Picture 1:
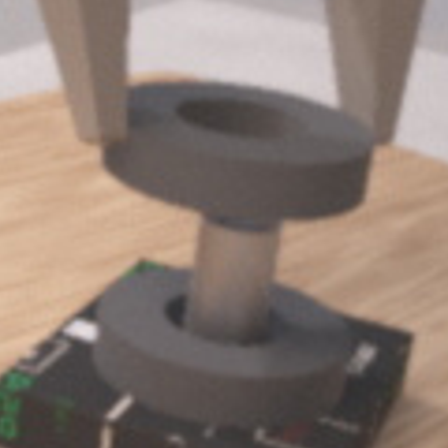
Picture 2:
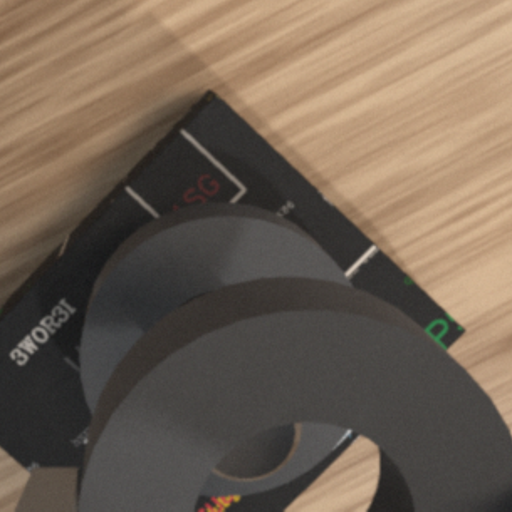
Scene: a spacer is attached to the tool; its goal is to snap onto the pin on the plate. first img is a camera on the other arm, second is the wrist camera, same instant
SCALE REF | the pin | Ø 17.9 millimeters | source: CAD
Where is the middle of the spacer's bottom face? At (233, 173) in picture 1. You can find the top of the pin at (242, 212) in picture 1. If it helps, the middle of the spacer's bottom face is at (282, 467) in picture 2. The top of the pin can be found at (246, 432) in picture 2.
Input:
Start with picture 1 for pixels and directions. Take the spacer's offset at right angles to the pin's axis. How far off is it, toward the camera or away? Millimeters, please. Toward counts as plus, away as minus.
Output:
+1.8 mm
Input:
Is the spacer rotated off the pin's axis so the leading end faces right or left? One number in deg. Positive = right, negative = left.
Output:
0
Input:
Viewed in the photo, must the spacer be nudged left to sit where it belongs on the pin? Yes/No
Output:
No
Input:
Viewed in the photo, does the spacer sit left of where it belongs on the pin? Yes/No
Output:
Yes
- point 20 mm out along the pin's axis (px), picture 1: (256, 123)
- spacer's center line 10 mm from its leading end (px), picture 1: (239, 128)
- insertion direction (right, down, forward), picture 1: [-0.06, 0.89, 0.46]
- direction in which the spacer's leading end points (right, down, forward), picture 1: [-0.05, 0.89, 0.46]
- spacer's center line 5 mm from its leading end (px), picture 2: (290, 490)
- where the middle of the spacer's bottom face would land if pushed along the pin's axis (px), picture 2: (270, 432)
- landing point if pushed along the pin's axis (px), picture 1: (227, 212)
